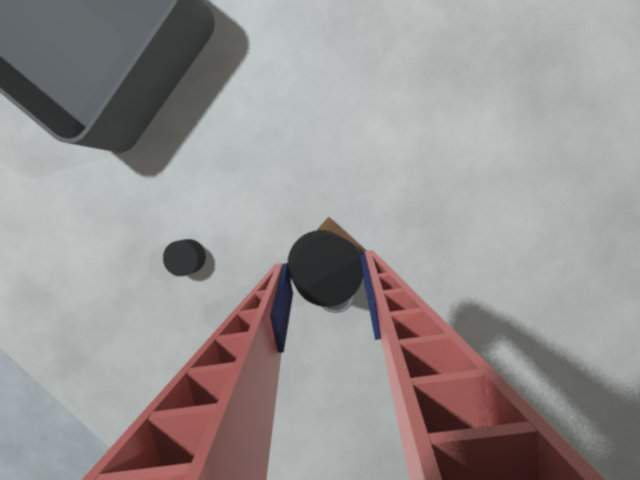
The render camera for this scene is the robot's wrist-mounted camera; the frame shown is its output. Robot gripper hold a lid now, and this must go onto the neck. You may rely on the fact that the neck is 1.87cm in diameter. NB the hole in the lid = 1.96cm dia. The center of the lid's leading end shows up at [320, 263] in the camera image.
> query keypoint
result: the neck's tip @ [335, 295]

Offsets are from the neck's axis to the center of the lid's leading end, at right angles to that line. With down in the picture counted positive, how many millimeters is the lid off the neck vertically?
-29.5 mm
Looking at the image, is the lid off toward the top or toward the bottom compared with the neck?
It's off toward the top of the image.
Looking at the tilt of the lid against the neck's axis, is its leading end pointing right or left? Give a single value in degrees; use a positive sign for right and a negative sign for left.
-12
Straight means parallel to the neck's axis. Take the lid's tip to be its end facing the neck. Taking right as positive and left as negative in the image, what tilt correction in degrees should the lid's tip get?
12°
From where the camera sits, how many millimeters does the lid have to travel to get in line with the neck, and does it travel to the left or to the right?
5.2 mm, to the right
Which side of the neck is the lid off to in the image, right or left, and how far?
Left, 5.2 mm
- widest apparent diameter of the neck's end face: 38 px
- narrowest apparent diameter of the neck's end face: 37 px
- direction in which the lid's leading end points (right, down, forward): [-0.17, -0.13, 0.98]
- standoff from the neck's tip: 62.7 mm
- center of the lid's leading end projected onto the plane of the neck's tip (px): [324, 235]
